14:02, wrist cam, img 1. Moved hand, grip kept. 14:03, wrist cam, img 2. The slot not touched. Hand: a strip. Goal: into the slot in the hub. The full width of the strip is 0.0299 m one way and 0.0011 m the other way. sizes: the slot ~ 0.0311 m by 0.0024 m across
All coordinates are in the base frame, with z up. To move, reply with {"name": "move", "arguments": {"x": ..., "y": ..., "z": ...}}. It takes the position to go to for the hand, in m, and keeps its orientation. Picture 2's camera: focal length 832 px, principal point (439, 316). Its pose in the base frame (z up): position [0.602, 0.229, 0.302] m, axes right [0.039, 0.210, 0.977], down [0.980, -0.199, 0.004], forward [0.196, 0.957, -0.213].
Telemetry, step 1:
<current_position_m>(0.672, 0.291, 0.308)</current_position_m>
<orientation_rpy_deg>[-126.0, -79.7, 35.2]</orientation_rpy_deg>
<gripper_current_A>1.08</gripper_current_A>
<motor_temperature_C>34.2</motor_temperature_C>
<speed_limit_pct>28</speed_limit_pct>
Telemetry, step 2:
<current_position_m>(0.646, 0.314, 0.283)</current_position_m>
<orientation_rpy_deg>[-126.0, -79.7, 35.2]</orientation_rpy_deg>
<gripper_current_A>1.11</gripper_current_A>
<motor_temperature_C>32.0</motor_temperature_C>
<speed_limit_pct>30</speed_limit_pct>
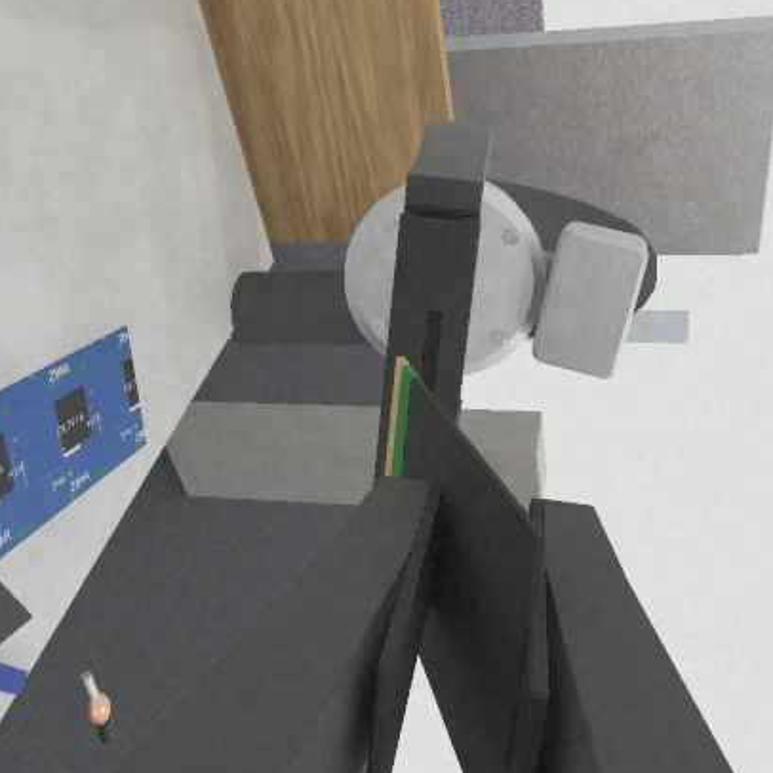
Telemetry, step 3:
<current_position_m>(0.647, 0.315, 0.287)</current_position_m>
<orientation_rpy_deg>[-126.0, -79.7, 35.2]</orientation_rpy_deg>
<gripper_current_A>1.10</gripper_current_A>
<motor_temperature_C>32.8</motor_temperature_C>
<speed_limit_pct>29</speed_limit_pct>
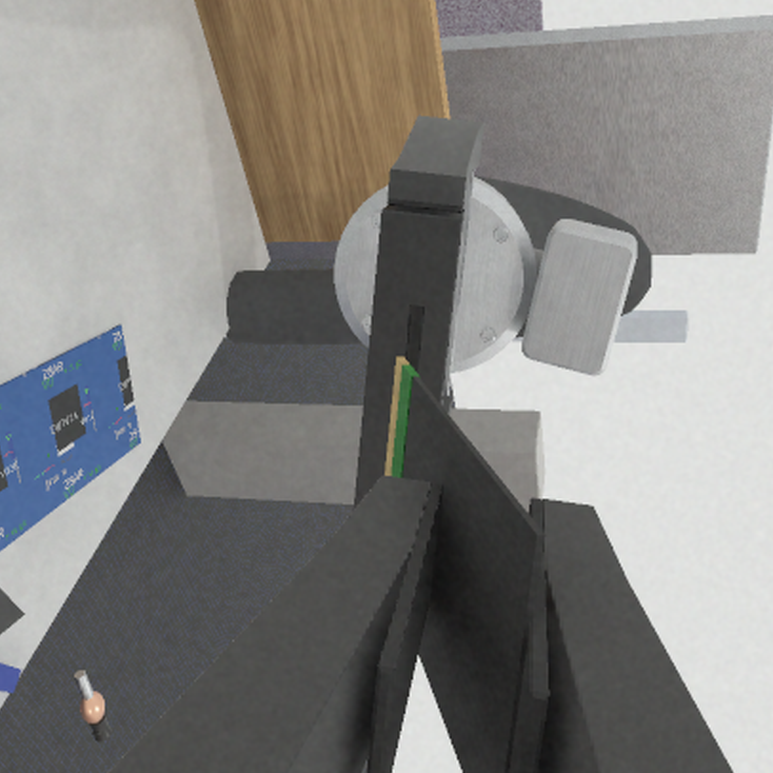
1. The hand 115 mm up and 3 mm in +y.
{"name": "move", "arguments": {"x": 0.647, "y": 0.318, "z": 0.402}}

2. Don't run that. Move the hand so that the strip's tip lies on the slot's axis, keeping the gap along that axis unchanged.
{"name": "move", "arguments": {"x": 0.647, "y": 0.315, "z": 0.287}}
